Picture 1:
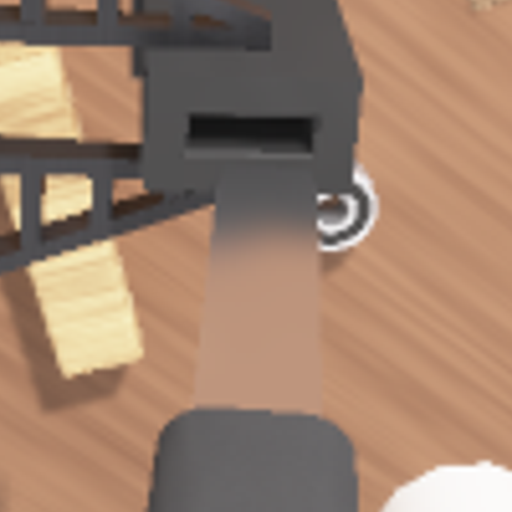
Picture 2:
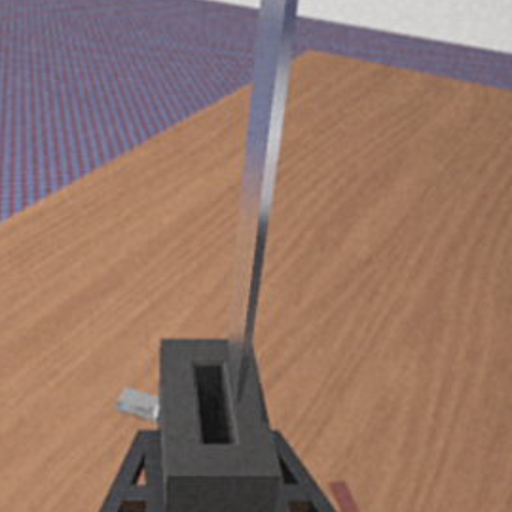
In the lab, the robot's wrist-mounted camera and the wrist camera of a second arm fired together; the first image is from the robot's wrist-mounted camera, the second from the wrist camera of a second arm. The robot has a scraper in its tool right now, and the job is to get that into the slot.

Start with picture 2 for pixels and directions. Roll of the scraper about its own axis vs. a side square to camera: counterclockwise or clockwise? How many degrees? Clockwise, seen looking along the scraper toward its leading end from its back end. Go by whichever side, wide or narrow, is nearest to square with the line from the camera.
Counterclockwise, 12°

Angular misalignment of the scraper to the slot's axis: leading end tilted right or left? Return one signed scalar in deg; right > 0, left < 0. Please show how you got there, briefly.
Leading end at (234, 374)
50 mm back along its center line: (268, 77)
If it were straight, that would be at (270, 61)
The difference has a component of 0.4 px left
At about 9.2 px/mm, that's 0.4 / 9.2 = 0.0 mm
Its back end leans asin(0.0 / 50) = 0° that way
Answer: 0

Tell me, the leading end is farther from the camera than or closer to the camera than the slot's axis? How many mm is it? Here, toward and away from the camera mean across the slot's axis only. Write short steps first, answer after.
Picture 2: leading end at (234, 374), slot at (213, 399)
Picture 1: leading end at (267, 169), slot at (250, 136)
Let g be the gap along the axis, d the offset away from picture 2's camera, and s the offset to the right in picture 2
s ≈ 2.6 mm
In picture 2 it looks 4.1 mm out along the axis: 0.67 g + 0.75 d - 0.01 s = 4.1
In picture 1 it looks 1.4 mm across the axis (right is positive): 0.92 d - 0.4 s = 1.4
Solving: g = 3.2 mm, d = 2.7 mm
Answer: Farther, 2.7 mm

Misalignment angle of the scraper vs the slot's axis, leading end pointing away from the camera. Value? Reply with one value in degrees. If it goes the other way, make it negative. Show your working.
If it were straight, the scraper would be seen about 44° from end-on
It's seen about 39° from end-on
Its back end leans 44 - 39 = 5° closer to the camera, so its leading end points farther from the camera
Answer: +5

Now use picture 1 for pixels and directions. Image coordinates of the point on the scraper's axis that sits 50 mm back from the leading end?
(259, 353)

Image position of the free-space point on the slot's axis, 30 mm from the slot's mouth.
(266, 237)

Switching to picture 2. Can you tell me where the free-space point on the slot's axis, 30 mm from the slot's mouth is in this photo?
(229, 240)

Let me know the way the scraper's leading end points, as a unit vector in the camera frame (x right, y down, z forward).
[0.02, 0.79, 0.61]

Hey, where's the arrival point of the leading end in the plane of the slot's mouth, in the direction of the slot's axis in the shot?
(232, 389)

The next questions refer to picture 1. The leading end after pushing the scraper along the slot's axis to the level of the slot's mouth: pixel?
(266, 159)

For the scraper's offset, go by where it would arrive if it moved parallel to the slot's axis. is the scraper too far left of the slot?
no
